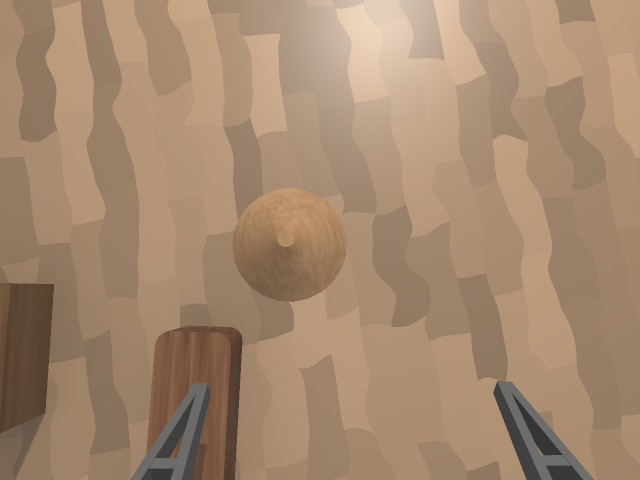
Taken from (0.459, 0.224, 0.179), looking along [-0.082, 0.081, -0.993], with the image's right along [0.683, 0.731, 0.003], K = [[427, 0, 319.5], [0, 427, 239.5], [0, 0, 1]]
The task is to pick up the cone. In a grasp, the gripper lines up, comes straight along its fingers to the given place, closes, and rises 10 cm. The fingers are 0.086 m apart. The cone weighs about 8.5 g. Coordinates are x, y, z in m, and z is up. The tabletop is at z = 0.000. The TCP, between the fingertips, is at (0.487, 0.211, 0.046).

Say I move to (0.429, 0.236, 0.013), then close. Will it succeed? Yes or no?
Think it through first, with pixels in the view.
Open fingertips: (180, 214) and (398, 213)
Their height above the table: 0.013 m
Way in: clear.
The fingers overlap it by 0.011 m from their tips.
They meet a corner or a slope.
That's too steep for friction to hold.
Answer: No

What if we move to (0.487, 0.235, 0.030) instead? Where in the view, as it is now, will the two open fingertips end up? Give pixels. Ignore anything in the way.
(272, 329) and (522, 328)

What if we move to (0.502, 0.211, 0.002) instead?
(261, 391) and (476, 390)

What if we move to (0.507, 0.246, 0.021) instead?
(336, 346) and (572, 345)
